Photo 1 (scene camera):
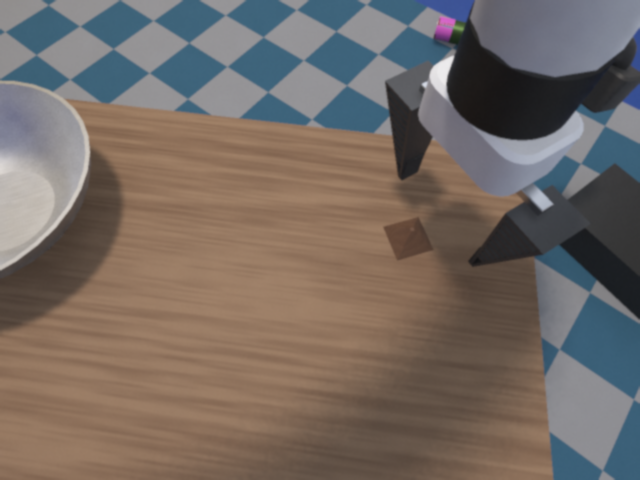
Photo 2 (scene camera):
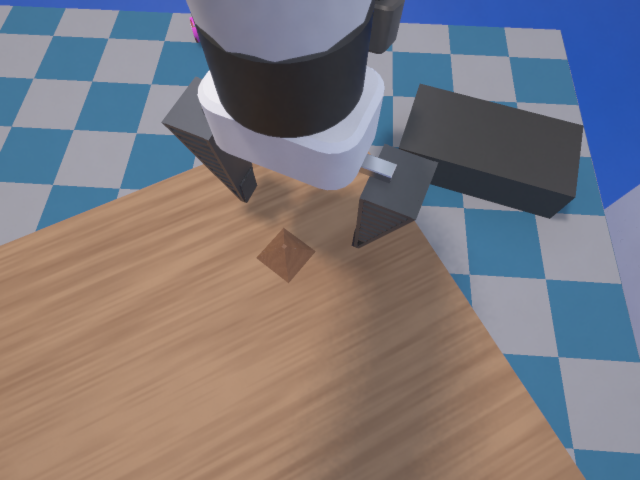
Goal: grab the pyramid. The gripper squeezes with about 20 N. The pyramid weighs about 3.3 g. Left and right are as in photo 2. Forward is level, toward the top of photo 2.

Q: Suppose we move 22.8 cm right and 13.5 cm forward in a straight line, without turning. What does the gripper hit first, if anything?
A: The plastic block
